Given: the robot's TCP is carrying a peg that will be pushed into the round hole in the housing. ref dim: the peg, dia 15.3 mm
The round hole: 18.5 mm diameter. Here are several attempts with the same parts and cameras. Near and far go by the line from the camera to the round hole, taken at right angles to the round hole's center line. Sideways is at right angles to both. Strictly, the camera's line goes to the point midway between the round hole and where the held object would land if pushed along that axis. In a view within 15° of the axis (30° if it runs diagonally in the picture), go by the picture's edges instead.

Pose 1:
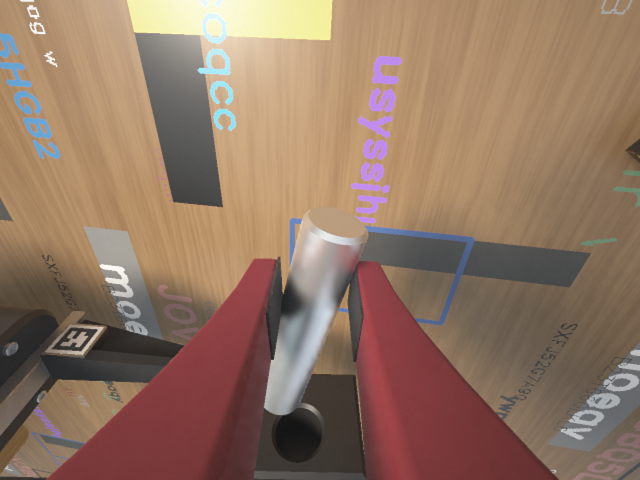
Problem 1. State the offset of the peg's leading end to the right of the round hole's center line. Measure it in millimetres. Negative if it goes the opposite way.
-6.0
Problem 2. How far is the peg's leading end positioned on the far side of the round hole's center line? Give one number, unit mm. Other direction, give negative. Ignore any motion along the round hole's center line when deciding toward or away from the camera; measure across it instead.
+2.7
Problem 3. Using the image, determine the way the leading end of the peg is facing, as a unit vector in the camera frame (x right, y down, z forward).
[-0.25, 0.82, 0.52]

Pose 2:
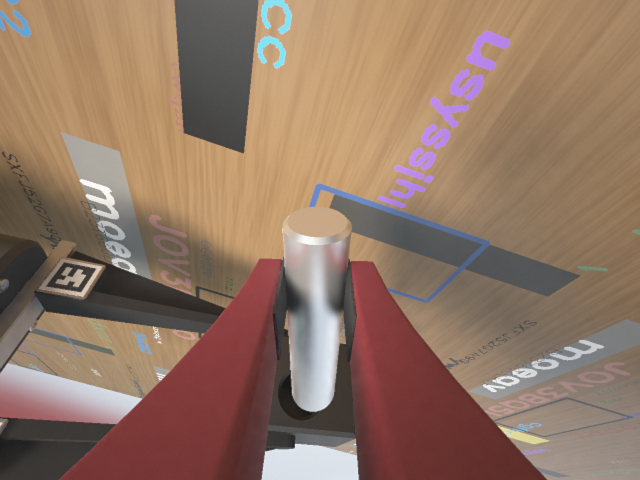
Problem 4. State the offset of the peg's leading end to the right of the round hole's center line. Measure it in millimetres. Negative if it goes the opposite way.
-0.6
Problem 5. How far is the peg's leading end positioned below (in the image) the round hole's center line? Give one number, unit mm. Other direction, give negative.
+5.1
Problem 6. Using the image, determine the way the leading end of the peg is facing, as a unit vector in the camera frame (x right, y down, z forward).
[-0.03, 0.82, 0.57]

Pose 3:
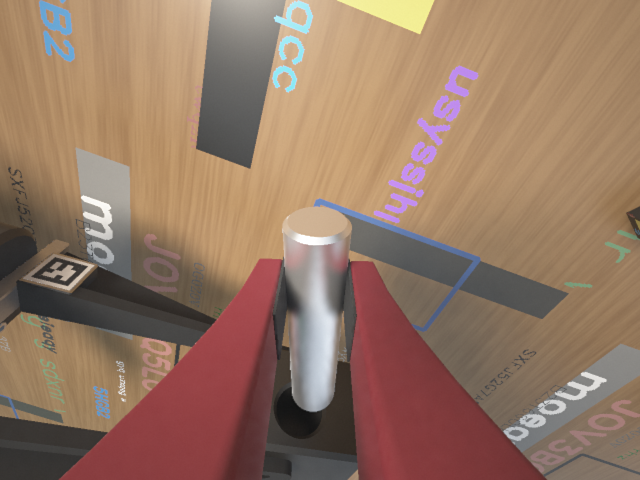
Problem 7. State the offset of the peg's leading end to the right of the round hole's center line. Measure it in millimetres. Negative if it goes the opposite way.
+1.1
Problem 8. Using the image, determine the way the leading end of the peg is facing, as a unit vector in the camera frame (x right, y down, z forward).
[-0.03, 0.82, 0.57]

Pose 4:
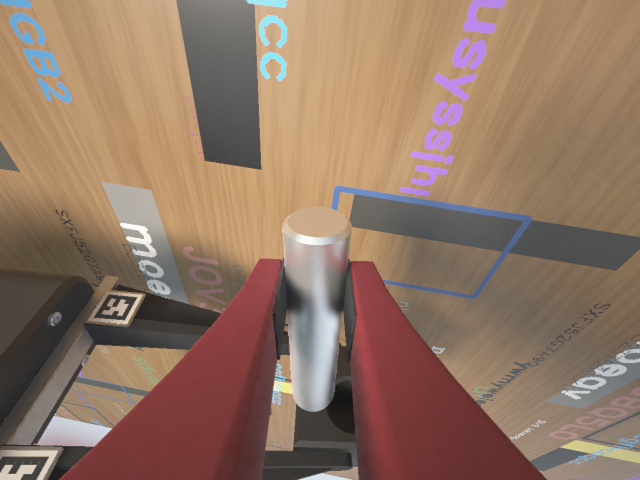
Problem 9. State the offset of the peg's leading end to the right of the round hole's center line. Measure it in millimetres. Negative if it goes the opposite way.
-15.1
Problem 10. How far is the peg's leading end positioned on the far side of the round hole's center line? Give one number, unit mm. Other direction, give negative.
-6.1
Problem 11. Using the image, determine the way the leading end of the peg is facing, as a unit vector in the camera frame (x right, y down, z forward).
[-0.03, 0.82, 0.57]
